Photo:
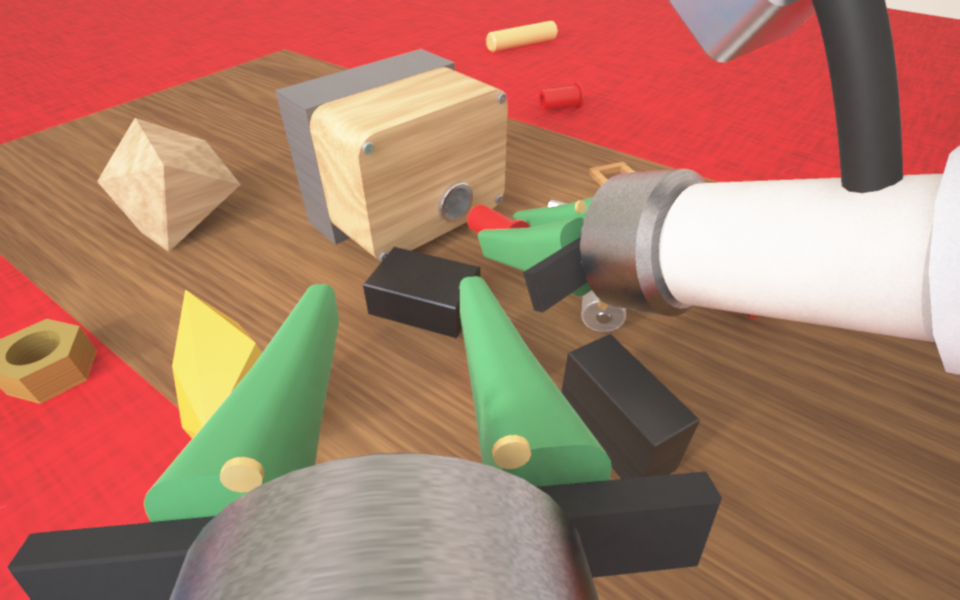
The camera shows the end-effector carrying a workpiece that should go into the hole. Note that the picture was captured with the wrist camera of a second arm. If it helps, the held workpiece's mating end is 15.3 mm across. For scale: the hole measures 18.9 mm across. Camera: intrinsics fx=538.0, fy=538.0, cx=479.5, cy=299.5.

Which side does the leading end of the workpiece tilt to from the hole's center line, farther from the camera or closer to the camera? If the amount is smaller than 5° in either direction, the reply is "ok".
Farther

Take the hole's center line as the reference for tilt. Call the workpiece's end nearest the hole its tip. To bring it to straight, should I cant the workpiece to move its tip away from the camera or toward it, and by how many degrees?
Tip toward the camera, 9°

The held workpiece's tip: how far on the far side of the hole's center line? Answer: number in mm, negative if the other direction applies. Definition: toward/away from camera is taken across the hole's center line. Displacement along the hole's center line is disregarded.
5.0

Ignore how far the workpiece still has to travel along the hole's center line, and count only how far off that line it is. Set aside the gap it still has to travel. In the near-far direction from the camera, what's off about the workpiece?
It's too far from the camera.

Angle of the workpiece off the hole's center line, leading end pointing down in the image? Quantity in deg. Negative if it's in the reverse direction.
1

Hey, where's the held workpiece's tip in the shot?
(478,217)

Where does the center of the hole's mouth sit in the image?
(457,203)

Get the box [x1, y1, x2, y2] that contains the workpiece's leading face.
[467, 204, 489, 230]

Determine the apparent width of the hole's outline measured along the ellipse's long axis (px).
34

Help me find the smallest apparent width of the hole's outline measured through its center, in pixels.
22

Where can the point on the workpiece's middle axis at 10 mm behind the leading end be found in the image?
(489,223)

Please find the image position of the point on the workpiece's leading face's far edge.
(486,222)

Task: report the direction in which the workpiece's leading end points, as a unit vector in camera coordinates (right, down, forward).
[-0.60, -0.45, 0.67]

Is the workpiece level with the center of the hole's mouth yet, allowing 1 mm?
No

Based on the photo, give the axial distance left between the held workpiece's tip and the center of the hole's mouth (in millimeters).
13.9

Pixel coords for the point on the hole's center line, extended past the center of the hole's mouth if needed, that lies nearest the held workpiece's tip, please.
(474,213)

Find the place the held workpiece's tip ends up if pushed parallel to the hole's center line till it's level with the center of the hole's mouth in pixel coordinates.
(462,207)

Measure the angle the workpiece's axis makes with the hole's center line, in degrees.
9
